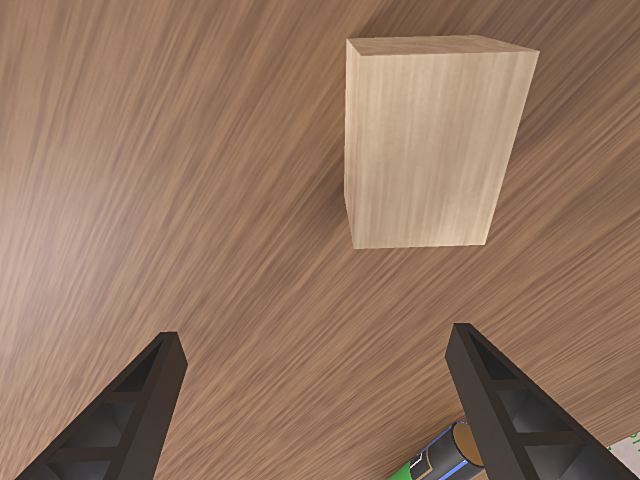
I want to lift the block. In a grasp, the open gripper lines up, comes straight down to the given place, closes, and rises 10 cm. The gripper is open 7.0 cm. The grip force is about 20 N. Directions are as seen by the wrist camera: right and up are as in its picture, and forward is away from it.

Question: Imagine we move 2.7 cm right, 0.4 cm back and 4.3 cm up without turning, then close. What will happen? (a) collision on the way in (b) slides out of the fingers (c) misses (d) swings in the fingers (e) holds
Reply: e
